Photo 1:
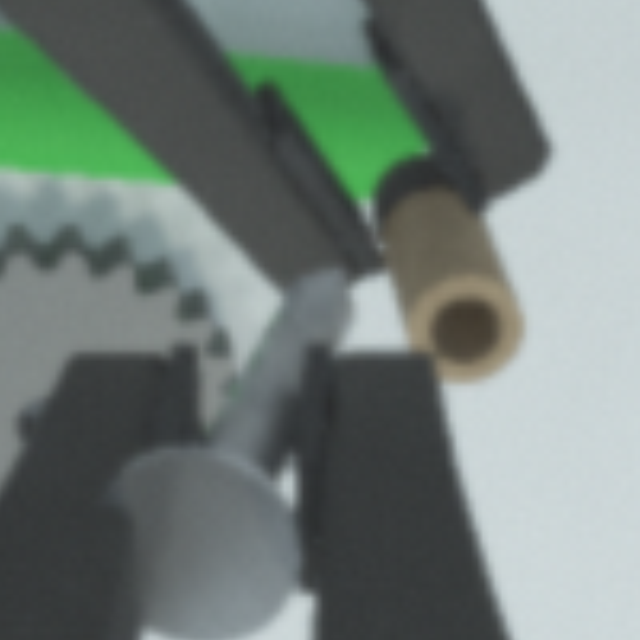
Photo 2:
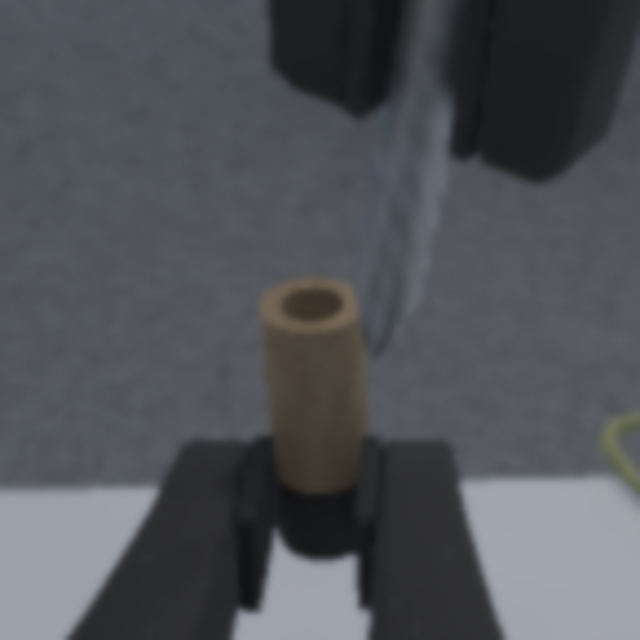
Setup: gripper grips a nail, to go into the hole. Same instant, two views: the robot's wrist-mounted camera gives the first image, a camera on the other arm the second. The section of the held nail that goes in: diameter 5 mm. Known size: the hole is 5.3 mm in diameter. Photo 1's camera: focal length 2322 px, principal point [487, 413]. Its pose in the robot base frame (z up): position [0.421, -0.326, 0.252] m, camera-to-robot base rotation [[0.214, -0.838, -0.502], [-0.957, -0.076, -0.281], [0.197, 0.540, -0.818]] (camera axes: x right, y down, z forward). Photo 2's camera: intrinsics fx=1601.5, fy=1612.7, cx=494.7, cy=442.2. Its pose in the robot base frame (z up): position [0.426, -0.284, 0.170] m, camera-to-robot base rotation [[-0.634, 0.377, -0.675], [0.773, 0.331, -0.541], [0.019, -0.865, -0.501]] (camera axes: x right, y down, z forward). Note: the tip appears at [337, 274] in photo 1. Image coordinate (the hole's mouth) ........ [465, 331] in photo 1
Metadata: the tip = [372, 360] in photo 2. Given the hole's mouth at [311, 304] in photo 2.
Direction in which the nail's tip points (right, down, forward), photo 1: [0.11, -0.38, 0.92]
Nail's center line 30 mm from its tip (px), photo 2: [438, 32]
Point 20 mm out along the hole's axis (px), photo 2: [297, 72]
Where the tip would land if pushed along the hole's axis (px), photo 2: [372, 365]
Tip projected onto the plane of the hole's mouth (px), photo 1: [337, 271]
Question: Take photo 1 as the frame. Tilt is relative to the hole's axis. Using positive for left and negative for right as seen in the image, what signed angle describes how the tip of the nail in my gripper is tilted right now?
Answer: -13°
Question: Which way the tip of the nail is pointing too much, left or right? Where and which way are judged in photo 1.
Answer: It points too much to the right.
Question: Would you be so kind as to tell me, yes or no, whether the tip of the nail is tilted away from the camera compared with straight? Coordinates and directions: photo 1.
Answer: Yes
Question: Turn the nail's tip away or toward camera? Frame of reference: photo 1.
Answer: toward
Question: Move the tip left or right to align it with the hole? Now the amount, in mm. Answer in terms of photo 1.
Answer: Right, 7.5 mm
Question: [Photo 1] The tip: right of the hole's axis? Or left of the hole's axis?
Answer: Left
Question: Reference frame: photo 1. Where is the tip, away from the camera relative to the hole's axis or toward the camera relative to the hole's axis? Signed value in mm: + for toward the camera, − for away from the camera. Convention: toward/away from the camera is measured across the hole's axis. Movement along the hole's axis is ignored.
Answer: 7.2
